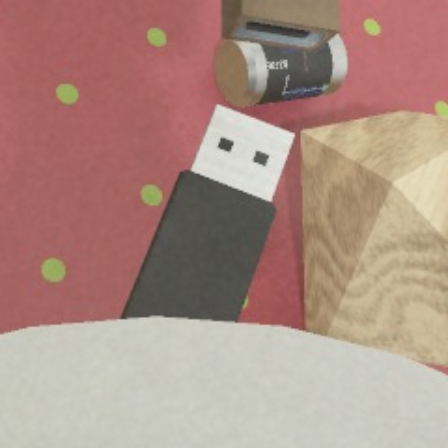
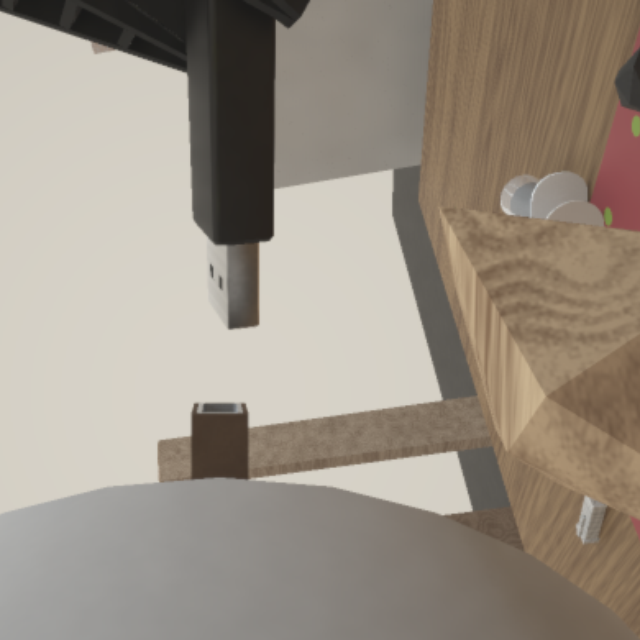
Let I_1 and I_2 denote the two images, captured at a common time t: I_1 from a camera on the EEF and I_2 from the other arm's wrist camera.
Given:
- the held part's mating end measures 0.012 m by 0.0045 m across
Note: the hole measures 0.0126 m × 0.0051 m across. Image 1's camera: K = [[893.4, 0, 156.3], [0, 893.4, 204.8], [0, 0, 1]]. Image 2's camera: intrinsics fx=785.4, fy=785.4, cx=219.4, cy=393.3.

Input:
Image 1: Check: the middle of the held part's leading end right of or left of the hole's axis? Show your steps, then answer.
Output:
Tip at (253, 124), hole at (280, 34)
Gap along the axis ≈ 13.9 mm
Pushed straight in, it lands at (252, 35)
Its miss has a component of 27.4 px left
Scale that way ≈ 6.83 px/mm
Offset = 27.4 / 6.83 = 4.0 mm
Final answer: Left
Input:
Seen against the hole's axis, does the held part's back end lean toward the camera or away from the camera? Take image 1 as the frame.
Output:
Toward
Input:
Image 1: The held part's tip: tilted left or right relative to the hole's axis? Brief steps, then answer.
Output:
Tip at (253, 124)
20 mm back along its center line: (206, 246)
If it were straight, that would be at (254, 261)
The difference has a component of 46.4 px left
At about 7.31 px/mm, that's 46.4 / 7.31 = 6.3 mm
Its back end leans asin(6.3 / 20) = 18° that way, so its tip points right
Final answer: Right
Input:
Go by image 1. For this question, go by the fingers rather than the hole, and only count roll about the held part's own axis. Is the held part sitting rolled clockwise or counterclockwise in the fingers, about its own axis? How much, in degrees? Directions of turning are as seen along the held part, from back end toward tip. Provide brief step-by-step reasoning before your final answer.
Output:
Across its tip, its midline runs from (214, 109) to (292, 139)
Square in the fingers, that would run from (213, 111) to (293, 137)
So it's rolled about 6° clockwise
Final answer: Clockwise, 6°
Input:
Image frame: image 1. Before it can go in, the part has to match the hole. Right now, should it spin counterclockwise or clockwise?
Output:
clockwise
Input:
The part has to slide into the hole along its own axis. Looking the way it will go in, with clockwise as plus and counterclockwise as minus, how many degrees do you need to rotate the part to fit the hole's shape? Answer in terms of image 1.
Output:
+13°
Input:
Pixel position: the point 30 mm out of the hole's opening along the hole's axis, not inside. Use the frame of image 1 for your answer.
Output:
(282, 233)
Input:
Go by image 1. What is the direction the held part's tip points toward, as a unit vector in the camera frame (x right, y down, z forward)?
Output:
[0.36, -0.86, 0.36]
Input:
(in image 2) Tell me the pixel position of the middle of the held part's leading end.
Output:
(232, 314)
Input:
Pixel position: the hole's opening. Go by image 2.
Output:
(219, 407)
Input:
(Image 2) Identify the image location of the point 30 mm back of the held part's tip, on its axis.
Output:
(229, 89)
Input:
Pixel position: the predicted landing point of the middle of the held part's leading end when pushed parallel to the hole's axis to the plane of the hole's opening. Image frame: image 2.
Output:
(232, 410)
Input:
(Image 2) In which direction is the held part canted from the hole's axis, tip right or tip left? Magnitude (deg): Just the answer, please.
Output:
Right, 1°
